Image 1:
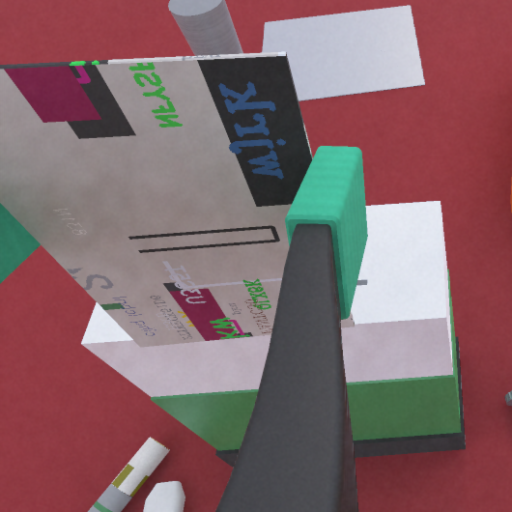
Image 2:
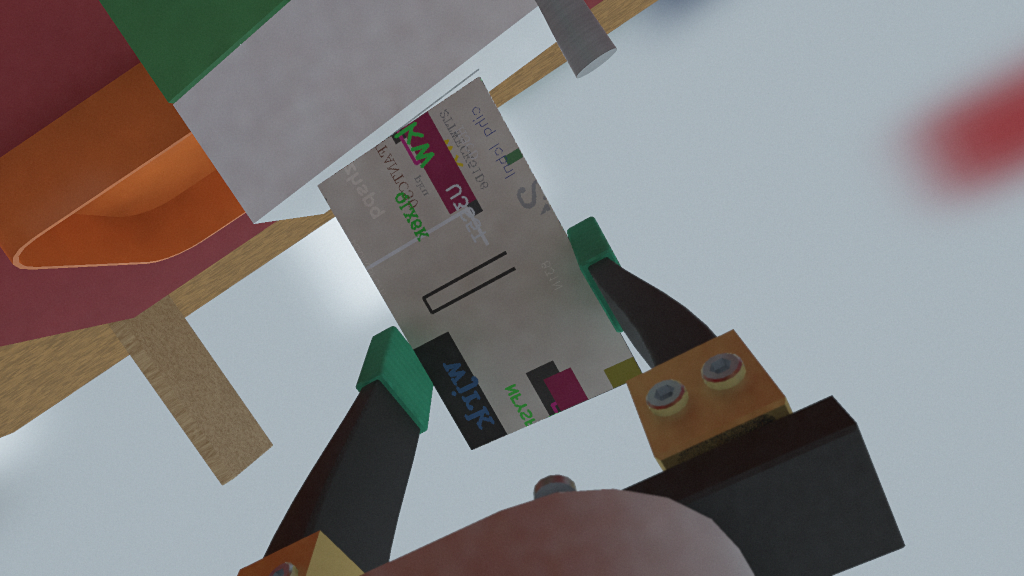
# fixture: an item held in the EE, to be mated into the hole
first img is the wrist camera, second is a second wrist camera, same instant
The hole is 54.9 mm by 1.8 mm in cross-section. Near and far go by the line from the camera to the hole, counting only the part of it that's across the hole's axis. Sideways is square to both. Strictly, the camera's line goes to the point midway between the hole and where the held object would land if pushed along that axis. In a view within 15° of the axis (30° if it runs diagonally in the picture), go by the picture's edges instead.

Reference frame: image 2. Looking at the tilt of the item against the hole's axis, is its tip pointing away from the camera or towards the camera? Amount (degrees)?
towards, 1°
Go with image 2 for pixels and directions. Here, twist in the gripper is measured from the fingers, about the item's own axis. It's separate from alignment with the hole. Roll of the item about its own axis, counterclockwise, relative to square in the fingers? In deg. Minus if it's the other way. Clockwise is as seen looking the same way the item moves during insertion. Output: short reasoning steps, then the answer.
Across its tip, its midline runs from [321, 182] to [475, 79]
Square in the fingers, that would run from [315, 182] to [478, 81]
So it's rolled about 8° counterclockwise
So: 8
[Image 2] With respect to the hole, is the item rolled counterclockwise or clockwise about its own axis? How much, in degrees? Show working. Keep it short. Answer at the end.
Across its tip, its midline runs from [321, 182] to [475, 79]
Matched to the hole, that would run from [318, 182] to [476, 80]
So it's rolled about 4° counterclockwise
So: counterclockwise, 4°
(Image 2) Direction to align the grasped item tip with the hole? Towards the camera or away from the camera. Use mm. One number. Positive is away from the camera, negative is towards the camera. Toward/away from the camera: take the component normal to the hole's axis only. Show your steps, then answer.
Image 2: tip at [394, 133], hole at [402, 127]
Image 1: tip at [250, 335], hole at [271, 289]
Let g be the gap along the axis, d the offset away from image 2's camera, and s the offset to the right in image 2
s ≈ -2.8 mm
In image 2 it looks 0.3 mm out along the axis: 0.97 g + 0.25 d = 0.3
In image 1 it looks -10.3 mm across the axis (right is positive): 0.74 d - 0.67 s = -10.3
Solving: g = 4.6 mm, d = -16.5 mm
So: 16.5
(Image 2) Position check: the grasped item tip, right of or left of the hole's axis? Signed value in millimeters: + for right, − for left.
-2.8
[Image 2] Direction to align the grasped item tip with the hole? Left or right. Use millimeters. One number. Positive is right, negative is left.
2.8
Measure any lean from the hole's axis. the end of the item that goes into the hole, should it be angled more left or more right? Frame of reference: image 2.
left
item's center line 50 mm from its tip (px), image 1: [180, 218]
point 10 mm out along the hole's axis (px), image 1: [259, 270]
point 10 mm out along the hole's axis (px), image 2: [421, 156]
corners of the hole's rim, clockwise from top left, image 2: [331, 179], [476, 69], [478, 70], [334, 179]
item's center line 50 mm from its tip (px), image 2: [488, 300]
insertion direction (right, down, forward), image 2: [-0.54, -0.84, -0.06]
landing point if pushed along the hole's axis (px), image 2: [384, 118]
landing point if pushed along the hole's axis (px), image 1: [255, 343]
